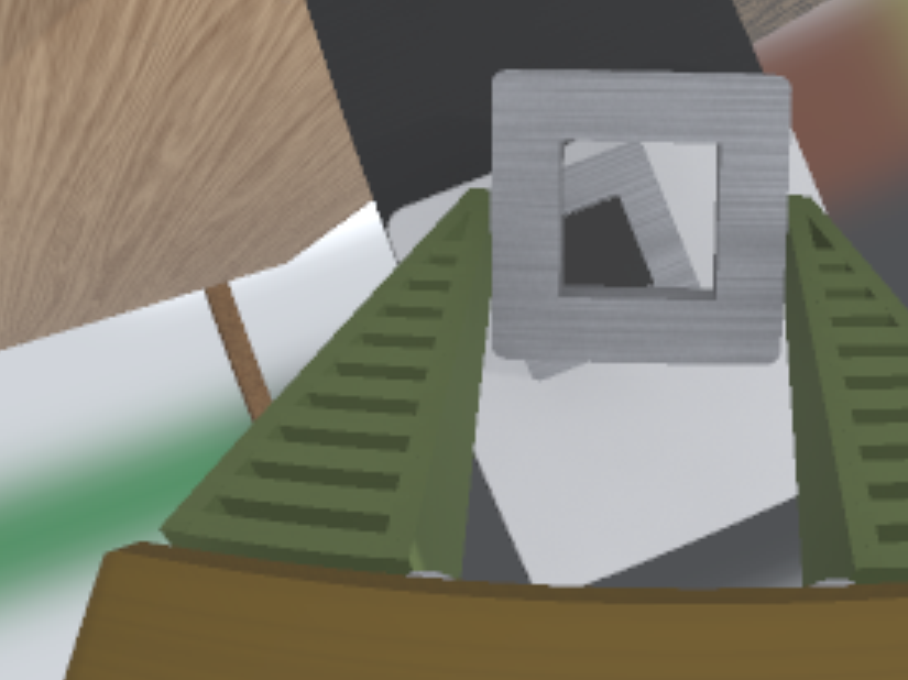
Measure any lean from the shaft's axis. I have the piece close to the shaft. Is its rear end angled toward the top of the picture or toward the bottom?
Bottom
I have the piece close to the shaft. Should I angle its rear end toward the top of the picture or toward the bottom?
Top
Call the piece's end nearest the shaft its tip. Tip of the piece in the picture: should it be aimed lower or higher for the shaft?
lower
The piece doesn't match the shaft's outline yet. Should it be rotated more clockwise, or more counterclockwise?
It should be rotated more counterclockwise.
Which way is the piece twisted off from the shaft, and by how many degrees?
Clockwise, 23°
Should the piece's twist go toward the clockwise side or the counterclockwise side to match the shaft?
counterclockwise
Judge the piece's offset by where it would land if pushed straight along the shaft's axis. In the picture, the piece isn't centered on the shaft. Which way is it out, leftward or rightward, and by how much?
Rightward, 4.7 mm
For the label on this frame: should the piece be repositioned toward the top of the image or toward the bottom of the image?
Bottom
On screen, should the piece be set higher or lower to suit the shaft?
lower
